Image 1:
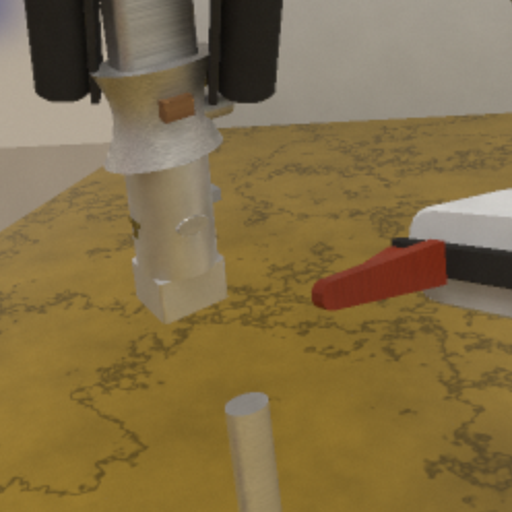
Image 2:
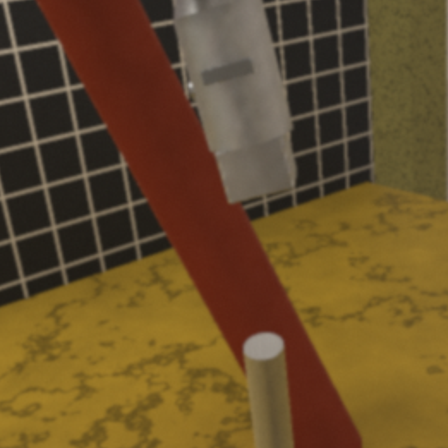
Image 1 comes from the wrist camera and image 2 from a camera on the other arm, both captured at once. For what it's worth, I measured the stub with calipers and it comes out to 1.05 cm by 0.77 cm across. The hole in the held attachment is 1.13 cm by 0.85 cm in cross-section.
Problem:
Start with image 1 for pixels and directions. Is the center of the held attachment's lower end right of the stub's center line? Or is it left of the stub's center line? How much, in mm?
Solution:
left, 11 mm

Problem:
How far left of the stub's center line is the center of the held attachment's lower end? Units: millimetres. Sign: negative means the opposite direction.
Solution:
11

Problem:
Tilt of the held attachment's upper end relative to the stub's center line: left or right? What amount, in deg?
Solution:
right, 2 degrees

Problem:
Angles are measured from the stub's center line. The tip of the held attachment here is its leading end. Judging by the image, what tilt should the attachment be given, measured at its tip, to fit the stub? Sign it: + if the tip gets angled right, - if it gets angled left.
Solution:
2°

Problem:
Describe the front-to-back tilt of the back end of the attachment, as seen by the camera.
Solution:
Leaning toward the camera

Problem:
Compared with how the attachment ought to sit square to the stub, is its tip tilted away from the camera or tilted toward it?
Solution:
Away from the camera

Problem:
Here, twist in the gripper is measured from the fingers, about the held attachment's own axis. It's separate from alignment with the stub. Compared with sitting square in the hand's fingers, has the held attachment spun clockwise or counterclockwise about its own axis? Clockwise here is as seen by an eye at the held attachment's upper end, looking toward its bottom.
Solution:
counterclockwise

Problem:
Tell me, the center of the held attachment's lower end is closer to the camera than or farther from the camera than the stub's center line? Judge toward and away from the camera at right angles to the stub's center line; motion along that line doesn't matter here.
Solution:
closer

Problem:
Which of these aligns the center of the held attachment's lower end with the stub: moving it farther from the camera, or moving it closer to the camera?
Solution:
farther
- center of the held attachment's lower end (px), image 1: [182, 297]
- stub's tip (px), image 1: [246, 403]
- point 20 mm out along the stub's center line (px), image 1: [235, 320]
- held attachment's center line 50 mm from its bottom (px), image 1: [154, 65]
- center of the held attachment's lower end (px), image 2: [264, 186]
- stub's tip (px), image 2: [263, 346]
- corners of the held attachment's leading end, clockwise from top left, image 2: [236, 184], [296, 169], [295, 188], [228, 204]
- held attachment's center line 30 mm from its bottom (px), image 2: [221, 24]
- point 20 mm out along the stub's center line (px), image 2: [252, 248]
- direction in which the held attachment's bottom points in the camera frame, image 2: [0.27, 0.91, 0.32]
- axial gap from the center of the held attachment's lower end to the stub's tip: 28 mm
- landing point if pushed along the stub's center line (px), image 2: [277, 319]
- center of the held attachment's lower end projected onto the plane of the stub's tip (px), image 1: [199, 418]

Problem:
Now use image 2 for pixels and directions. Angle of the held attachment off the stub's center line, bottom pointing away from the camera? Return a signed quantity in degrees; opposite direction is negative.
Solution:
-4

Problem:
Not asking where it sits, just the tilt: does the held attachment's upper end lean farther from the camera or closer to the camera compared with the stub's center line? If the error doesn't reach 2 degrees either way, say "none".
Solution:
farther
